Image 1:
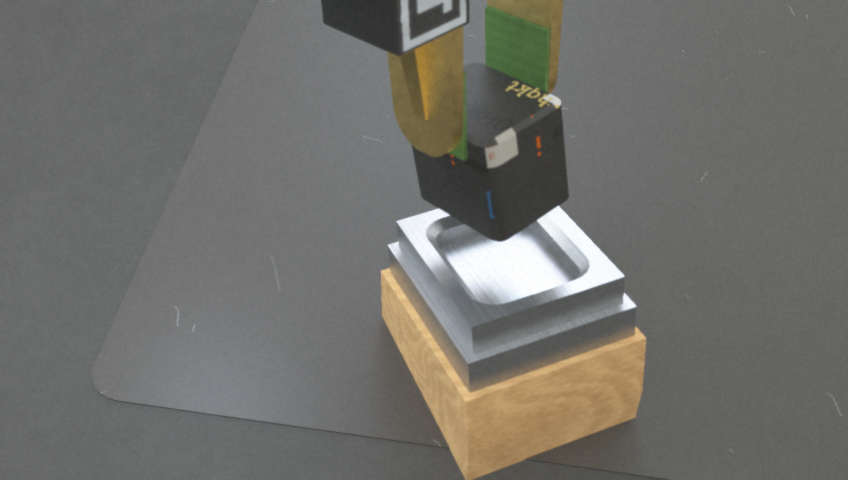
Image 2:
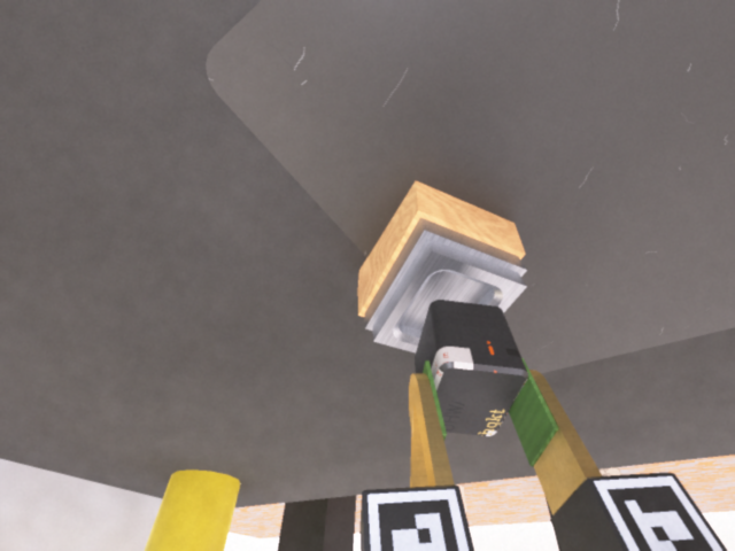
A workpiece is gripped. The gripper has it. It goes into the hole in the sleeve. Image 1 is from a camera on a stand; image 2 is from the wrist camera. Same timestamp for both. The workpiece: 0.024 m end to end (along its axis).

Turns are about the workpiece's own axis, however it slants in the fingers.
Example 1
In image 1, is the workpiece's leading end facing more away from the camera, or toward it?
Away

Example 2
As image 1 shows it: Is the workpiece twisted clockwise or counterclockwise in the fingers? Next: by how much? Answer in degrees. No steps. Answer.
Clockwise, 5.3°

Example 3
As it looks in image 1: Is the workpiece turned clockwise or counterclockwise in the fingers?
Clockwise

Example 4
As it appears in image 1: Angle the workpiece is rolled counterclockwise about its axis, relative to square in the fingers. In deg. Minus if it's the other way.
-5.3

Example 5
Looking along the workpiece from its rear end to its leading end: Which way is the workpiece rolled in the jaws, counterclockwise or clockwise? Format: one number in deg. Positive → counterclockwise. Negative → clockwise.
-5.3
